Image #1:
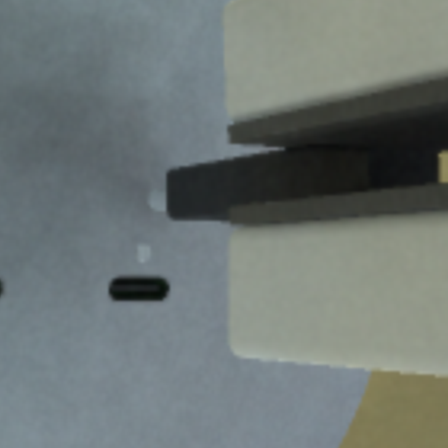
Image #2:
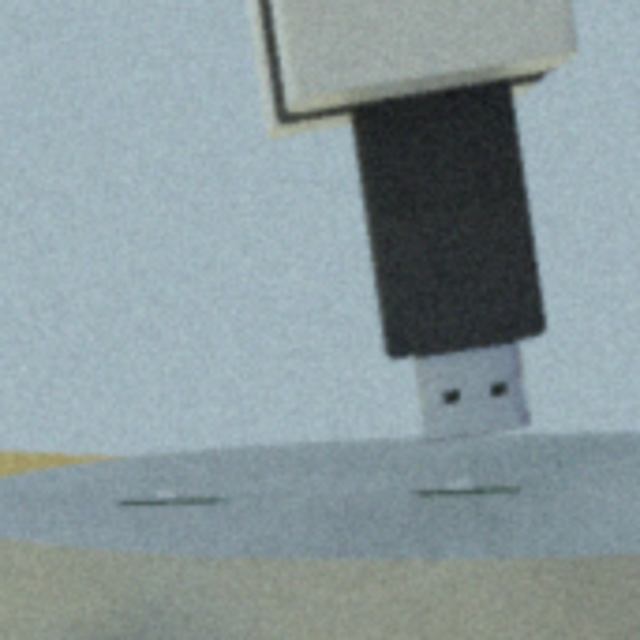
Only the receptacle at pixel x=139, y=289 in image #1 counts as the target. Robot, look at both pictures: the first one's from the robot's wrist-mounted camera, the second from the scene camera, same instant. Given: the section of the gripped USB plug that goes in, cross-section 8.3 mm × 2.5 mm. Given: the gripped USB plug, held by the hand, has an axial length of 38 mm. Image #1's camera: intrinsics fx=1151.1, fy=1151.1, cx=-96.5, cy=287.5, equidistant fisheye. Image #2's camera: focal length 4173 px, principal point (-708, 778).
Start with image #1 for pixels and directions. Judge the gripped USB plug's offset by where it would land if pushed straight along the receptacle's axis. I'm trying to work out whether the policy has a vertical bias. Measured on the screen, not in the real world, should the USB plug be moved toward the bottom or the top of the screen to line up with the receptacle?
Bottom

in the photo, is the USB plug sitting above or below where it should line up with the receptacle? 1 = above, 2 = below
1

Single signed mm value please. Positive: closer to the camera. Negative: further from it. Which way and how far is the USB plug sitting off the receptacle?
-1

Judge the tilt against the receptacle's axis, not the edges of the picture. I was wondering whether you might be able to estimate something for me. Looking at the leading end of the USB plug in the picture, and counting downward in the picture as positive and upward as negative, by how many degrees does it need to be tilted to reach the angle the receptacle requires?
-6.5°

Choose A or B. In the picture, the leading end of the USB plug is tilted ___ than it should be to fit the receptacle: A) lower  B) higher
A

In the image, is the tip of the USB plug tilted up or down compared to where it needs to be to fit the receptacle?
down

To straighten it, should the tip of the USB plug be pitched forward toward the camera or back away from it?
The tip should be pitched forward toward the camera.

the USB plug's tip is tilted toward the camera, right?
no

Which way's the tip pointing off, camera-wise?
Away from the camera.
